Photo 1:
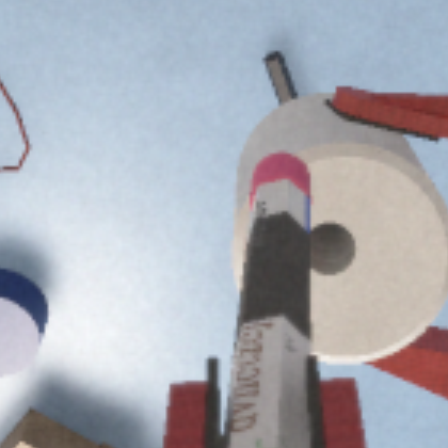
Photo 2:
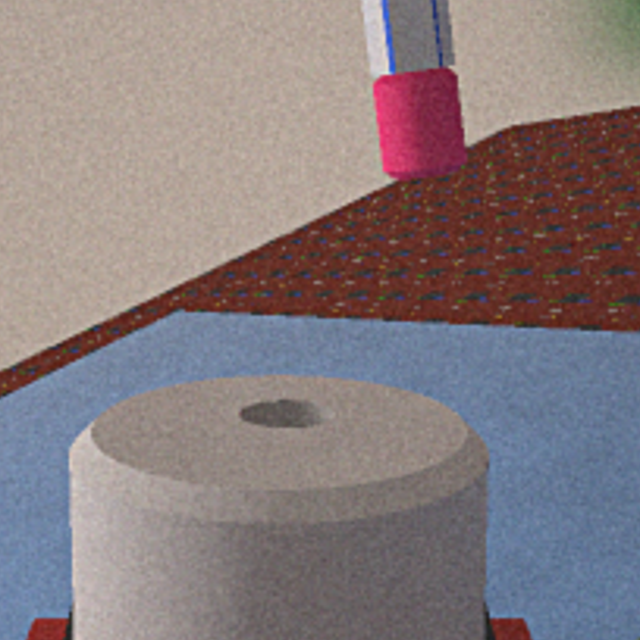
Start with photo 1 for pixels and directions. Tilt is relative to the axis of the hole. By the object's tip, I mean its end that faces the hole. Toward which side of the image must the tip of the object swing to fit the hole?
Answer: Left
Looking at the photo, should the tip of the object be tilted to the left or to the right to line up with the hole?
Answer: To the left.
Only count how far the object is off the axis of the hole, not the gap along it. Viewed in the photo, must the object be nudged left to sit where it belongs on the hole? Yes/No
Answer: No
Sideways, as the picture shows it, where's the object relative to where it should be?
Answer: Too far left
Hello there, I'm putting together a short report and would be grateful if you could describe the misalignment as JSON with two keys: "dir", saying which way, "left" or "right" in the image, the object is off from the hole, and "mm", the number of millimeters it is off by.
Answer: {"dir": "left", "mm": 6.3}
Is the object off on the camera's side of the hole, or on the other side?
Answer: the camera's side
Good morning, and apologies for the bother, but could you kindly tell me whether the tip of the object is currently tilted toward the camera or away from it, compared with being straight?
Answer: Toward
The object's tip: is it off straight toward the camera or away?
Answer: Toward, by 7°.
